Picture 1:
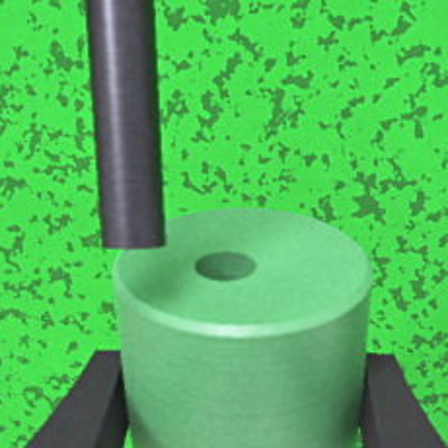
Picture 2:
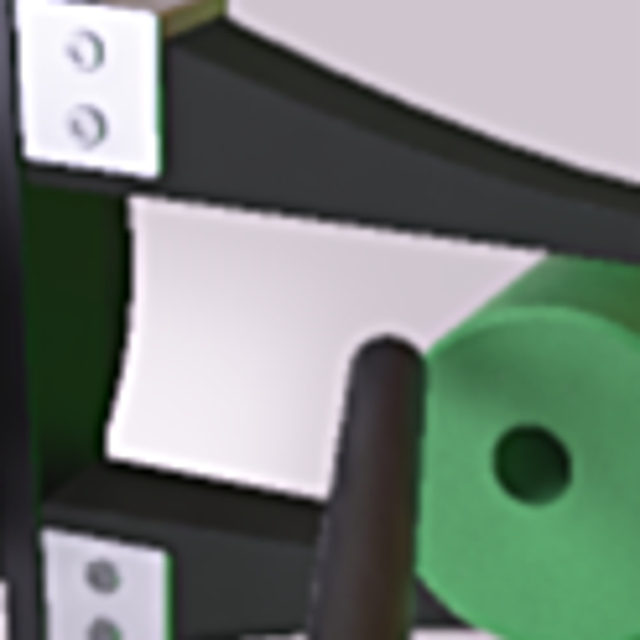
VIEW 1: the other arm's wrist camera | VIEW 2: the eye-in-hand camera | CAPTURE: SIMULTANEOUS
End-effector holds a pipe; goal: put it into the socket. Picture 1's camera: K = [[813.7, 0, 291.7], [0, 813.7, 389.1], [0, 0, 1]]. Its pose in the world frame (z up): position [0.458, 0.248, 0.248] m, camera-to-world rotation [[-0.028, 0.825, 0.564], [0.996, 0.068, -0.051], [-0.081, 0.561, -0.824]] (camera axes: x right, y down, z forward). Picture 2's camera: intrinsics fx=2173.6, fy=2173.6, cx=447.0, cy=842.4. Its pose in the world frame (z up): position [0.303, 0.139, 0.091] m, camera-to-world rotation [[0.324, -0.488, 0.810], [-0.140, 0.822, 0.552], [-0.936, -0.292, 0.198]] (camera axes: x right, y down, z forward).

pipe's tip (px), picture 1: [134, 246]
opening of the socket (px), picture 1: [225, 265]
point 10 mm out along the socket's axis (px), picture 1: [223, 202]
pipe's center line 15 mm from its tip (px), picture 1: [126, 122]
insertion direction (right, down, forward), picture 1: [-0.02, 0.80, 0.60]
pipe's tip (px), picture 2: [388, 373]
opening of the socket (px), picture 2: [531, 465]
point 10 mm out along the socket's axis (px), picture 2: [499, 498]
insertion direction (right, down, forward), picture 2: [0.36, -0.48, 0.80]
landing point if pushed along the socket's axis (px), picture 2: [423, 346]
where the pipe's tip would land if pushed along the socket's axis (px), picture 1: [140, 310]
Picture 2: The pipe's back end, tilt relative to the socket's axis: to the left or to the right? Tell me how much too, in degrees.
21° right
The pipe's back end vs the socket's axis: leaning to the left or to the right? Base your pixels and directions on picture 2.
right
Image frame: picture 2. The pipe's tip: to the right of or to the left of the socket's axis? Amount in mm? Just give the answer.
12 mm left
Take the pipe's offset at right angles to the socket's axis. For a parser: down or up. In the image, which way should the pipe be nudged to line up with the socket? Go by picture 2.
down
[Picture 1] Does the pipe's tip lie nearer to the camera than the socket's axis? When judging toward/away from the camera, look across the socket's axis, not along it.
yes
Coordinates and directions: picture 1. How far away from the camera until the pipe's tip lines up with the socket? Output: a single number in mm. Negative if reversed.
11
